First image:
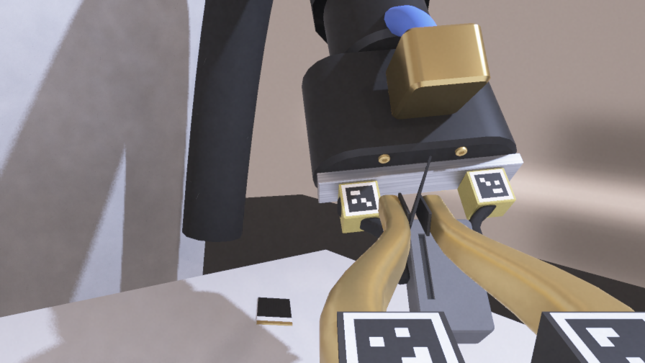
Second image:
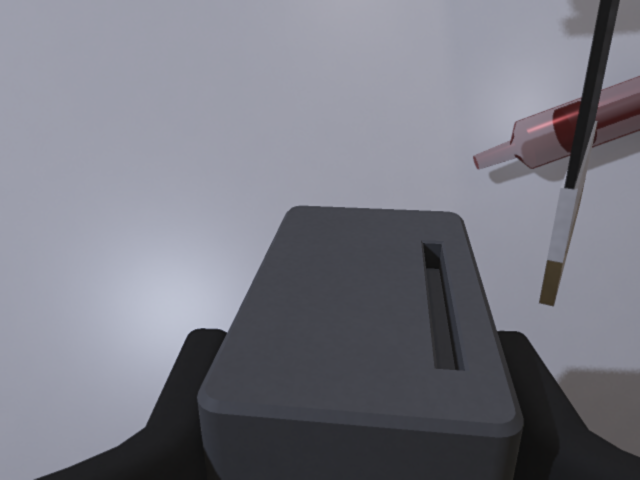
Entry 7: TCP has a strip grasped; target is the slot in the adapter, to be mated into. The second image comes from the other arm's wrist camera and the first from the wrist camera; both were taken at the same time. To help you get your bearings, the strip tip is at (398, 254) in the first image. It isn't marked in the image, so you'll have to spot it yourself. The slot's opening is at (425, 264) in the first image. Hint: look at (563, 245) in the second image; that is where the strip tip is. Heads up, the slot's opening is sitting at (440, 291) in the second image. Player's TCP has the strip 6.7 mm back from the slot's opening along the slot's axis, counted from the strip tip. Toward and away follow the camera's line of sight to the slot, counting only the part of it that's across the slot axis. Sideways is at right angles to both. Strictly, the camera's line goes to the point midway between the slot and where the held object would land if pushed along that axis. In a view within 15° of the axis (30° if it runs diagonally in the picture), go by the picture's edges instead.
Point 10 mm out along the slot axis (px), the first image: (431, 253)
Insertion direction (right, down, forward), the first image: [0.00, 0.57, 0.82]
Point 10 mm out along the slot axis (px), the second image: (448, 206)
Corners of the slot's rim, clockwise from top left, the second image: (423, 241), (441, 241), (465, 368), (437, 366)
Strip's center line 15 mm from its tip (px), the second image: (593, 92)
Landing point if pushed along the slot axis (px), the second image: (551, 303)
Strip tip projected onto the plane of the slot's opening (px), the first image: (395, 262)

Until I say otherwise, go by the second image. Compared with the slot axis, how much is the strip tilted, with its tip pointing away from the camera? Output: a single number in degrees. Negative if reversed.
0

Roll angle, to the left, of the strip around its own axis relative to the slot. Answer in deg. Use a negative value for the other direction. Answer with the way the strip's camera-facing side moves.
21

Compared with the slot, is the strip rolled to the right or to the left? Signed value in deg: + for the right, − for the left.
-21

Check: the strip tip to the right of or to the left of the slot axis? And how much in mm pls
11.4 mm right

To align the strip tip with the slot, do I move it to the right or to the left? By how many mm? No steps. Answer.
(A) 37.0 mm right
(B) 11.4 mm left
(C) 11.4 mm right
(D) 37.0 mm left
B

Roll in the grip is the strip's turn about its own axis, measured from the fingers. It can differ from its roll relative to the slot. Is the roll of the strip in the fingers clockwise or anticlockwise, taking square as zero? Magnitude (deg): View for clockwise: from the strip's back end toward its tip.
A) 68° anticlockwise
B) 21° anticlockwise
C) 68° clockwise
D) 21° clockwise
D

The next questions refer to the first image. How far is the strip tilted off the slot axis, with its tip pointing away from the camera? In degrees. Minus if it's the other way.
0
